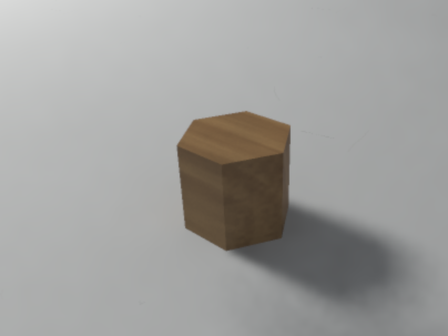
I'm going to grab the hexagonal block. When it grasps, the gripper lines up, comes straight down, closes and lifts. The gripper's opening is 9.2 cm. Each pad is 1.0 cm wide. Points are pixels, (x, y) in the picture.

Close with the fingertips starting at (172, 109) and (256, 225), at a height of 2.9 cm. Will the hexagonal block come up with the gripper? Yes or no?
Yes
